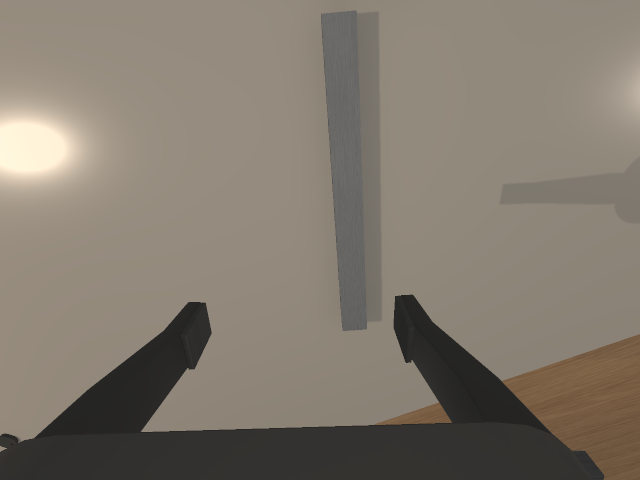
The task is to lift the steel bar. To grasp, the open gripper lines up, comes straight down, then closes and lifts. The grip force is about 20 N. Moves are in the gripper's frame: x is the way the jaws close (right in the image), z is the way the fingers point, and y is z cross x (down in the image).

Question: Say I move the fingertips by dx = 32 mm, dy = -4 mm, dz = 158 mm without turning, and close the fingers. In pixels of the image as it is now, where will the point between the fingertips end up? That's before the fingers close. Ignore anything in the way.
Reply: (347, 200)

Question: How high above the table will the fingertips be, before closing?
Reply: 8 mm

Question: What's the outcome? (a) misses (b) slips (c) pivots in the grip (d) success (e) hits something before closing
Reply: d

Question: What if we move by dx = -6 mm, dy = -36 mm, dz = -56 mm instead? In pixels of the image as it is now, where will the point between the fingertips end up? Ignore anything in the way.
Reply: (246, 329)

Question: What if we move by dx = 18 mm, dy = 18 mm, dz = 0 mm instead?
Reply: (345, 347)
